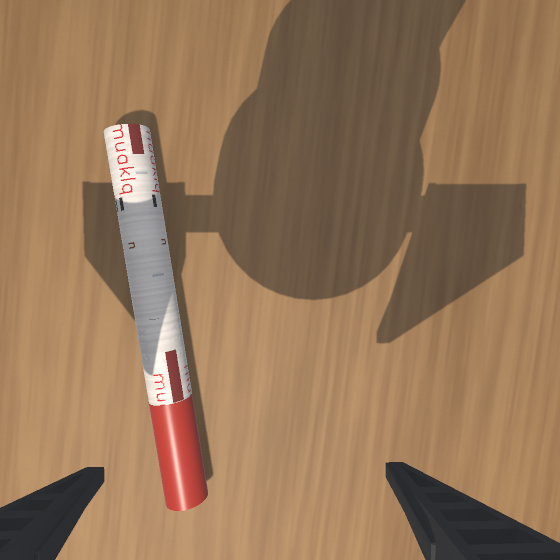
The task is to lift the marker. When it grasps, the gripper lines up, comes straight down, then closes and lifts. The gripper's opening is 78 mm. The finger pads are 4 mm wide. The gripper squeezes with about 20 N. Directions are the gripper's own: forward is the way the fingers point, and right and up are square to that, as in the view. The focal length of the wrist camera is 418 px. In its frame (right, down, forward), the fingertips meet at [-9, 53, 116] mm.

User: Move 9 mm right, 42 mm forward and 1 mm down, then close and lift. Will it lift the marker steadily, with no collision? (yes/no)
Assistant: no

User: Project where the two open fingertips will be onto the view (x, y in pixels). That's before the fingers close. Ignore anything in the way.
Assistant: [172, 419] and [378, 416]

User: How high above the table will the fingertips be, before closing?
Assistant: 10 mm
